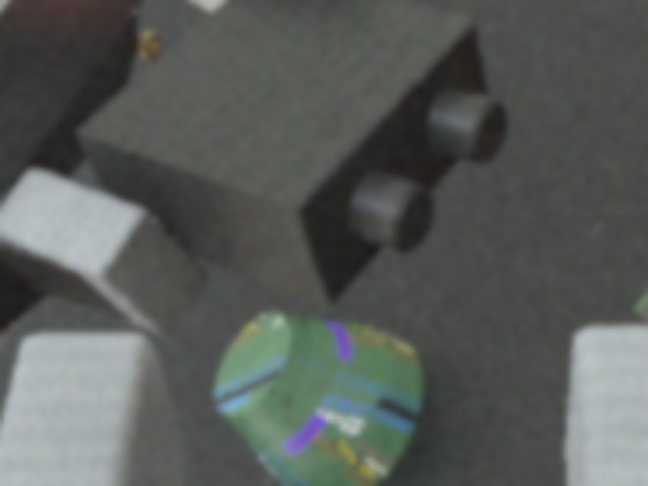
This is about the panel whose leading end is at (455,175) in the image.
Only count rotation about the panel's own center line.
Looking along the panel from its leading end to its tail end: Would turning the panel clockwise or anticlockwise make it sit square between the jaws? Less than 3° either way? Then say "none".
Anticlockwise
